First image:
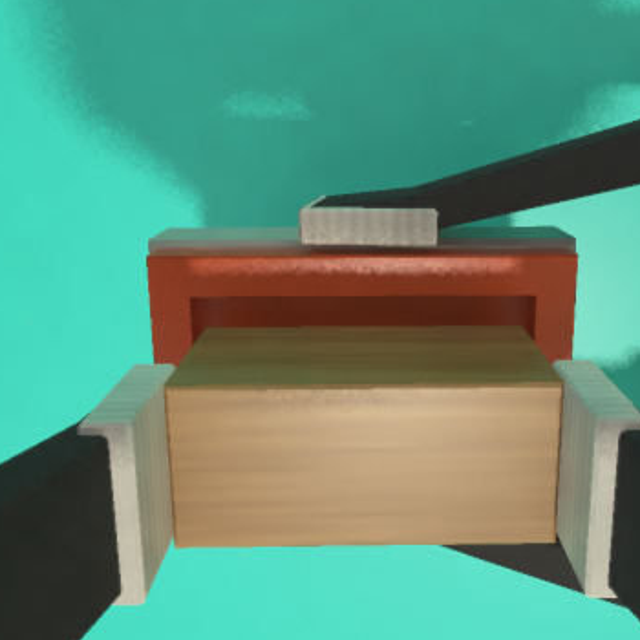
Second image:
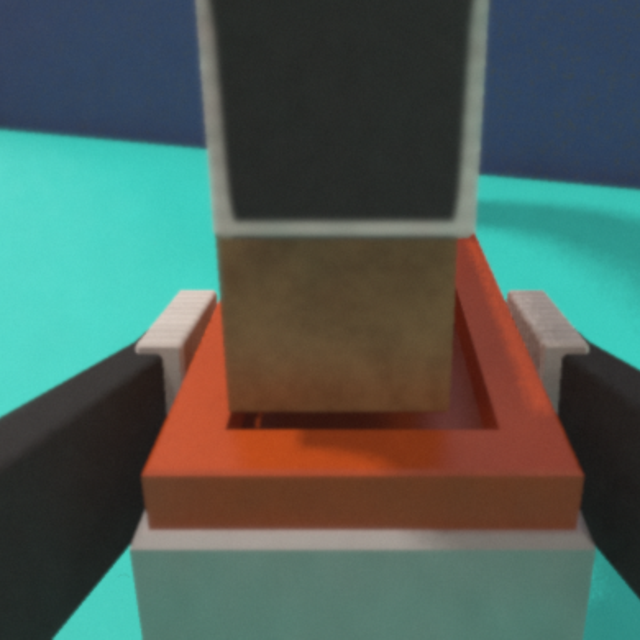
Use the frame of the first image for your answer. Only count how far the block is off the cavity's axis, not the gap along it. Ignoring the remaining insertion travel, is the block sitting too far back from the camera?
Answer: Yes.
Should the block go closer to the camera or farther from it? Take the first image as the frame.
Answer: Closer
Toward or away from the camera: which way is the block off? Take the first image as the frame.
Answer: Away from the camera
